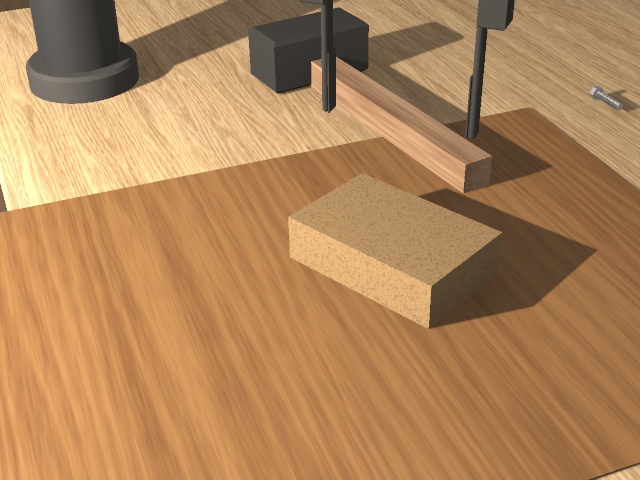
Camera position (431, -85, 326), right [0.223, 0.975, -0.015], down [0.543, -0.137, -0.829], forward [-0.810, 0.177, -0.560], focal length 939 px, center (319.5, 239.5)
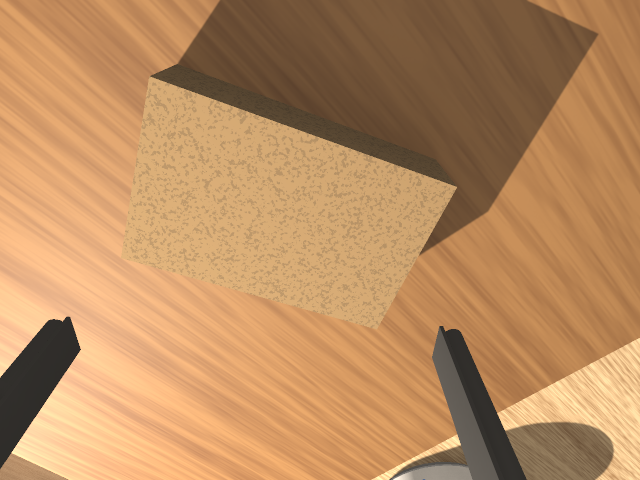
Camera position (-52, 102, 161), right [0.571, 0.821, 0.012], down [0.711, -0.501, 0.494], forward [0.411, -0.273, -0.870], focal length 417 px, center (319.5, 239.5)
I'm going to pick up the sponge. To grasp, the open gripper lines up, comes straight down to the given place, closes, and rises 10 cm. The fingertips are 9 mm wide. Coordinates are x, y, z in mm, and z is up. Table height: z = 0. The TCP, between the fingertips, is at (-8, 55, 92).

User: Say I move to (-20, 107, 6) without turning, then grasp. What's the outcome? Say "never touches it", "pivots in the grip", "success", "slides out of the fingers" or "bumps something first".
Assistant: never touches it
